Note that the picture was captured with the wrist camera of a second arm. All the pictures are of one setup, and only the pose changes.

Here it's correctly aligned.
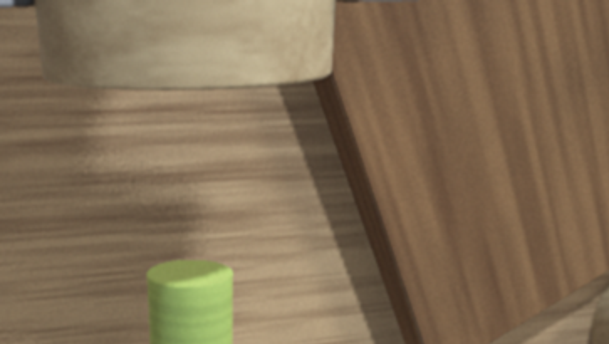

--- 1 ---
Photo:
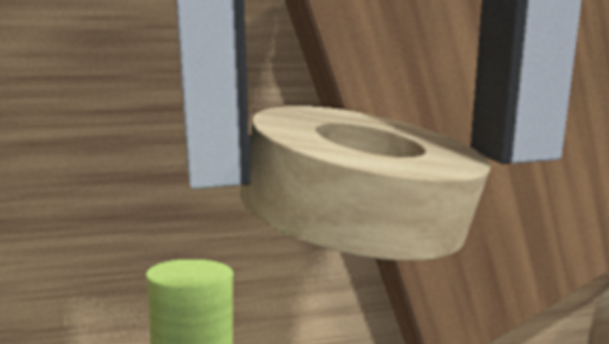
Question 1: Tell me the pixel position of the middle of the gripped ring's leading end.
(350, 213)
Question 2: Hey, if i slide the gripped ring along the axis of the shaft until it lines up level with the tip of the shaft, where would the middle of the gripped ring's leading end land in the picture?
(349, 235)
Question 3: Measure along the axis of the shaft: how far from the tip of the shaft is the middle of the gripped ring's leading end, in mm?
3.2 mm

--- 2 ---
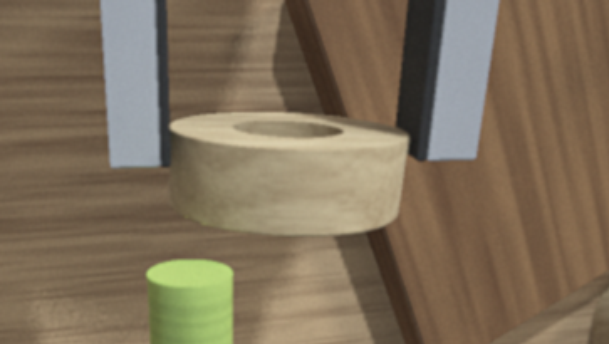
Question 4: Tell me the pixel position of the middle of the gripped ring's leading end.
(281, 205)
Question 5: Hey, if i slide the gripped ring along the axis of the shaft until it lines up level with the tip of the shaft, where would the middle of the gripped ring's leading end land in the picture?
(280, 235)
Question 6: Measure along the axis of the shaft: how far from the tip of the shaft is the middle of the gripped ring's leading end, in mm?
4.4 mm

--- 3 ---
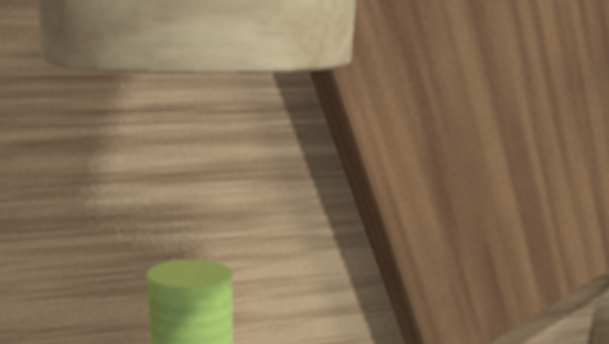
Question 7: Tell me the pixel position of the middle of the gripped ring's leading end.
(196, 60)
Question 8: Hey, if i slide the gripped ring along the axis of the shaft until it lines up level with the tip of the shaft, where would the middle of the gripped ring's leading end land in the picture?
(198, 286)
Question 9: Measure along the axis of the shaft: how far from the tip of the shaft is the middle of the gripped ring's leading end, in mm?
26.3 mm

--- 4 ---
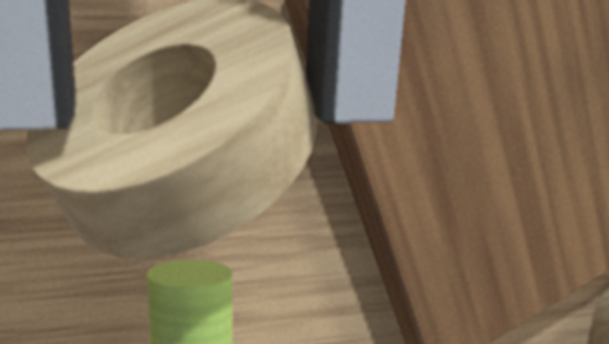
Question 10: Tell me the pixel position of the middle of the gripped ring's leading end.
(187, 160)
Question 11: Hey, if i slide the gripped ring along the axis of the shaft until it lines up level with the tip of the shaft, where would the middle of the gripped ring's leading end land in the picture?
(189, 266)
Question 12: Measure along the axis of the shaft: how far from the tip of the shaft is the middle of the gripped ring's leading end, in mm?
13.9 mm

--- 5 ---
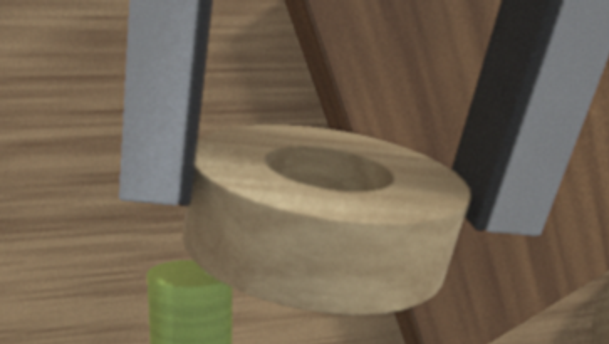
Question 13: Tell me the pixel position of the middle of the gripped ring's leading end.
(311, 251)
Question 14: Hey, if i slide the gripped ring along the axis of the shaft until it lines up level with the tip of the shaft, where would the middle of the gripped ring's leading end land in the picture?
(310, 274)
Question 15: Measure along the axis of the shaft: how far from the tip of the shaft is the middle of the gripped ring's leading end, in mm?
3.0 mm
